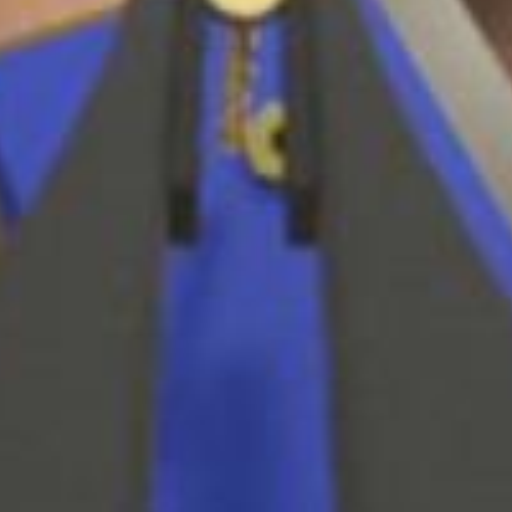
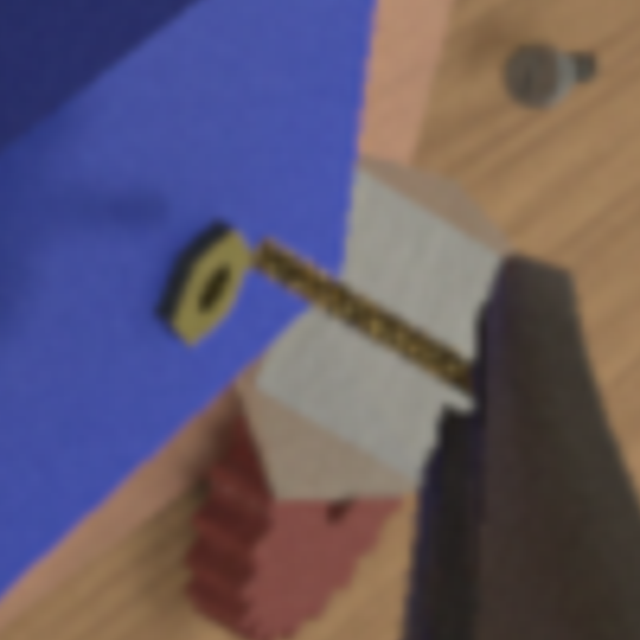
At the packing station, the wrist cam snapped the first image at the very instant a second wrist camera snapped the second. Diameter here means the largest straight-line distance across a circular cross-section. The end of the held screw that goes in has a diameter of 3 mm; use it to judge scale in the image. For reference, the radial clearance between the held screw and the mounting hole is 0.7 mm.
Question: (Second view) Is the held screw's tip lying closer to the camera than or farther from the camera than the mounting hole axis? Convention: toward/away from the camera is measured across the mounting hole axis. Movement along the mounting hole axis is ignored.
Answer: Closer
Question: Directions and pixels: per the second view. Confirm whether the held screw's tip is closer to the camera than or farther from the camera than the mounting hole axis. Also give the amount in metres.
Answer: 0.0054 m closer
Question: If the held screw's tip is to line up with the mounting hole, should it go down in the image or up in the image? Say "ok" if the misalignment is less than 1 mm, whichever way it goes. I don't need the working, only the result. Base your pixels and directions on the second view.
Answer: Down
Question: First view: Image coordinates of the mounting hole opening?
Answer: (289, 140)
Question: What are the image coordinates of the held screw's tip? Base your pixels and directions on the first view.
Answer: (231, 142)
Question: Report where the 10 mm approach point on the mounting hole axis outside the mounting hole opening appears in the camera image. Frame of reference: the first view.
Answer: (292, 84)
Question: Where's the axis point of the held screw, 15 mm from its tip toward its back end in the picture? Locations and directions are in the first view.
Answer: (238, 54)
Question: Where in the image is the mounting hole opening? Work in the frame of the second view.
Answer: (214, 288)
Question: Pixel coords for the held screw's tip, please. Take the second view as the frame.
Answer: (258, 252)
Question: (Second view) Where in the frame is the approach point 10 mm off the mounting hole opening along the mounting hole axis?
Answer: (317, 345)
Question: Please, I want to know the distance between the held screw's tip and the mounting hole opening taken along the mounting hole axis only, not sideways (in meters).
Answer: 0.0042
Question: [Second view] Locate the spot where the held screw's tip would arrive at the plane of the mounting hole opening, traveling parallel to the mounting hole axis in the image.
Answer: (215, 228)
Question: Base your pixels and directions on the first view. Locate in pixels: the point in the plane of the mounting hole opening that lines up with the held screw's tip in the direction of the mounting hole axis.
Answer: (231, 165)
